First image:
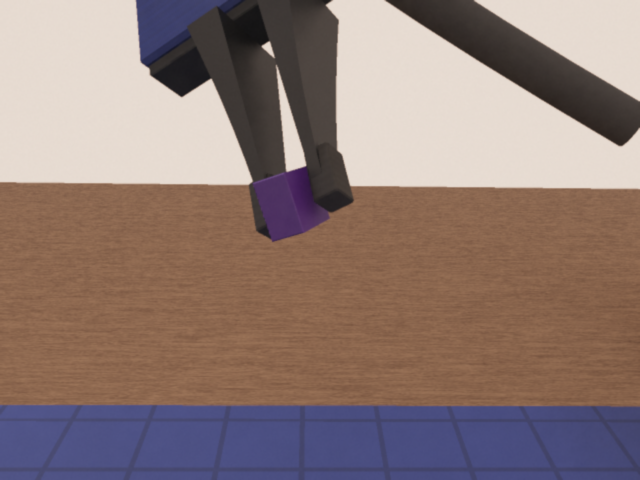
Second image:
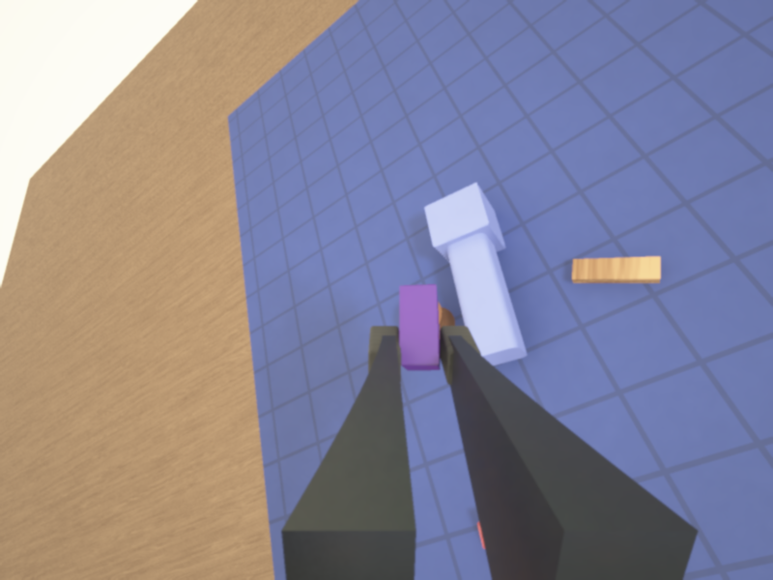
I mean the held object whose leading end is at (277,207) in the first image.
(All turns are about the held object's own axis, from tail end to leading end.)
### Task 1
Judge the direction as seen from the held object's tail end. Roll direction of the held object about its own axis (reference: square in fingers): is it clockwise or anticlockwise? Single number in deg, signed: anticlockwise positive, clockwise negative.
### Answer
9

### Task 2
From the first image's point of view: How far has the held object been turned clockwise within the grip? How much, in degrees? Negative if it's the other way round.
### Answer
9

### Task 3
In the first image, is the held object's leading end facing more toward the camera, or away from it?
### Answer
toward

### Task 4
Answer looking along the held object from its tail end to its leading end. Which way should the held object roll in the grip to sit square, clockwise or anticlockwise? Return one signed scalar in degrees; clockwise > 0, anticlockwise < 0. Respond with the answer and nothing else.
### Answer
9
